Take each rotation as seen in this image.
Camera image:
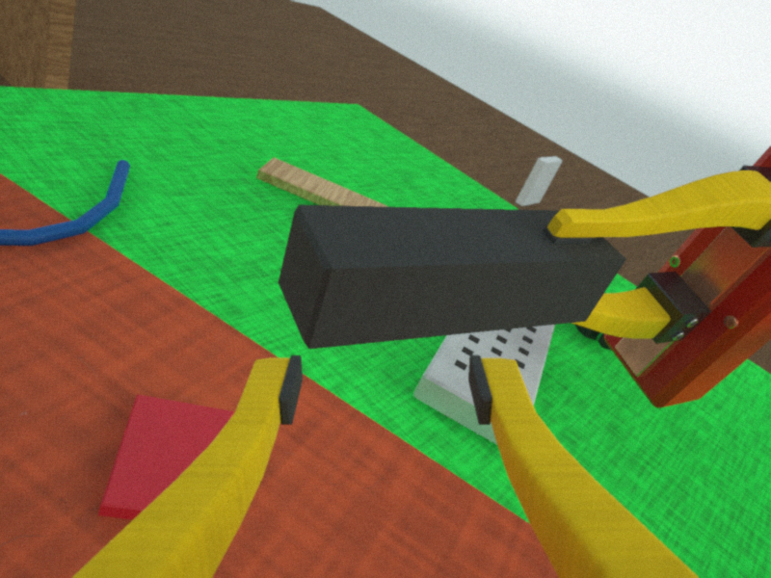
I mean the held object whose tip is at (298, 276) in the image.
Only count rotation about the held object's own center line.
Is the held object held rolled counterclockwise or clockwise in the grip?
Counterclockwise
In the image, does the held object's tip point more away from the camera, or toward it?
Toward
